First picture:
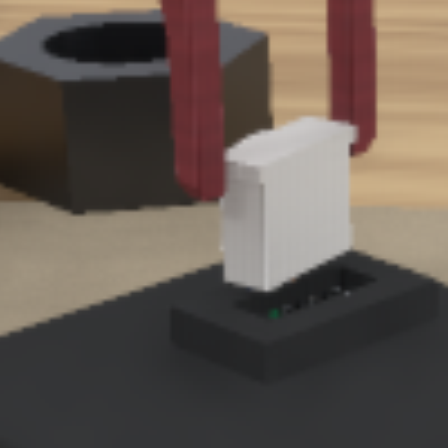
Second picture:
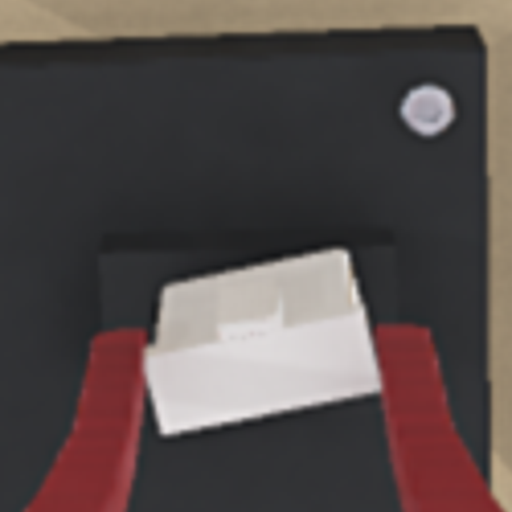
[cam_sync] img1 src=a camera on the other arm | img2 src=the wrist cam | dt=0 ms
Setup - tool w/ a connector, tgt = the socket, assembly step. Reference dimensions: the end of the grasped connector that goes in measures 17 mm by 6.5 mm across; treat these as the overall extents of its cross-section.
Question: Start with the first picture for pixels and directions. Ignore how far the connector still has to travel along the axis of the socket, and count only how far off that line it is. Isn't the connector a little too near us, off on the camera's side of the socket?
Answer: No
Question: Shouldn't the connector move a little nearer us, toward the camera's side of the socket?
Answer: Yes
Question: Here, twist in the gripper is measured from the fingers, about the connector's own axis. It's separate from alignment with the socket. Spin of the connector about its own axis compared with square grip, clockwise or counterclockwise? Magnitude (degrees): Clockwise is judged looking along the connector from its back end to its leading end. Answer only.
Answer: Counterclockwise, 12°
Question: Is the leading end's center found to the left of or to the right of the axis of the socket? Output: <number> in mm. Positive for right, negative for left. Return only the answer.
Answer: -2
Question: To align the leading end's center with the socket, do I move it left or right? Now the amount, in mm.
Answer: Right, 2 mm
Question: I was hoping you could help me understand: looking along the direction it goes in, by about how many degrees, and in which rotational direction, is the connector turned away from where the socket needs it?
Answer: 12° counterclockwise
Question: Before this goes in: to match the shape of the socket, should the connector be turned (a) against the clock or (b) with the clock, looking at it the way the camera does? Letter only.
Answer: b
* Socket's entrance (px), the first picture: (305, 292)
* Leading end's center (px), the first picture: (289, 265)
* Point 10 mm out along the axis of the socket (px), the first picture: (302, 210)
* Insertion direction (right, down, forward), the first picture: [-0.01, 0.91, 0.42]
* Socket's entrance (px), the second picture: (249, 333)
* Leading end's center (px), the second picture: (261, 299)
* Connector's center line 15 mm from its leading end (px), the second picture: (261, 372)
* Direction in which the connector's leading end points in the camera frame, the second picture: [0.10, -0.23, 0.97]
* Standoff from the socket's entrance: 2 mm
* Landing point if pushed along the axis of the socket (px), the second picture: (261, 291)
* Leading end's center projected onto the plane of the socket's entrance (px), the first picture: (289, 280)
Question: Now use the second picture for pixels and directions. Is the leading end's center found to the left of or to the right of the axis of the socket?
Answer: Right
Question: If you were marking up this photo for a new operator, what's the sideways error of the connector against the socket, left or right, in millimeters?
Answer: Right, 1 mm
